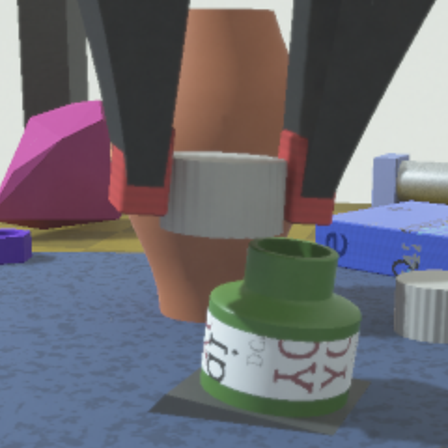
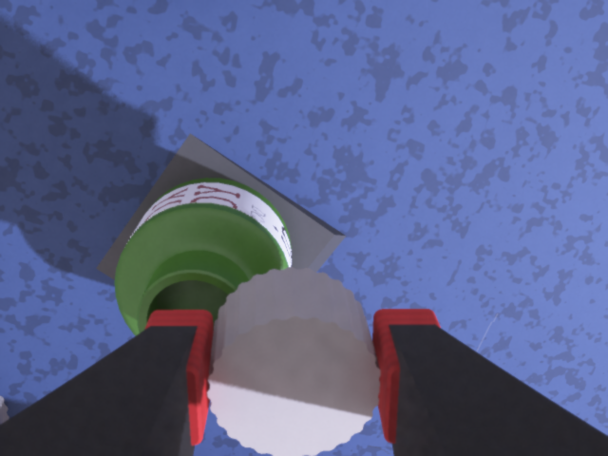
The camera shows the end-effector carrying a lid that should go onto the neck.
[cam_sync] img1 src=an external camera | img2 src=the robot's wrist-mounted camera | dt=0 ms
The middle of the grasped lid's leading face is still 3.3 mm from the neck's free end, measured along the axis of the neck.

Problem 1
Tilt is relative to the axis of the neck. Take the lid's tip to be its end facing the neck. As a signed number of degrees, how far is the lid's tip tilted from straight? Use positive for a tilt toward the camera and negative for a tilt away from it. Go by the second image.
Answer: +4°

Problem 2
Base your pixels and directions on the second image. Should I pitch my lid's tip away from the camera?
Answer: Yes.

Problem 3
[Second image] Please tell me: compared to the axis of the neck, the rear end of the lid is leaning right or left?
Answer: Right

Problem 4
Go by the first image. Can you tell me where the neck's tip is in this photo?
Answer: (293, 247)

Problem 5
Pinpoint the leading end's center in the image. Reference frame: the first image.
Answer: (220, 228)

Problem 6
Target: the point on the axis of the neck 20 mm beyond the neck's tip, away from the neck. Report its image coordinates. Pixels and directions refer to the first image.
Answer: (306, 157)

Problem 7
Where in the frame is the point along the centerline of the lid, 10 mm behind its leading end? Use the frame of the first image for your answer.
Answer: (223, 181)

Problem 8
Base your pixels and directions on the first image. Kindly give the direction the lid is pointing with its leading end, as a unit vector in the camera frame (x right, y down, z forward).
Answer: [-0.05, 0.96, 0.26]

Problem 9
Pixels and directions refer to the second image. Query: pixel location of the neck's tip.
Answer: (193, 322)

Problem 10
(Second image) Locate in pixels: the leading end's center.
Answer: (290, 335)

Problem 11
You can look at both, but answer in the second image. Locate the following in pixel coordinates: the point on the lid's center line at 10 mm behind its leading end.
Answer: (293, 370)

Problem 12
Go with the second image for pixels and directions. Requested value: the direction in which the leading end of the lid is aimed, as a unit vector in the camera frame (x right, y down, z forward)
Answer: [-0.06, -0.42, 0.91]

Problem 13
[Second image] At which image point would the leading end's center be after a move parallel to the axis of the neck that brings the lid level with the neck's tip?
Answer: (290, 325)

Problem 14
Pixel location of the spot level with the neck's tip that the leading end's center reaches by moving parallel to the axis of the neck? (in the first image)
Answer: (219, 243)
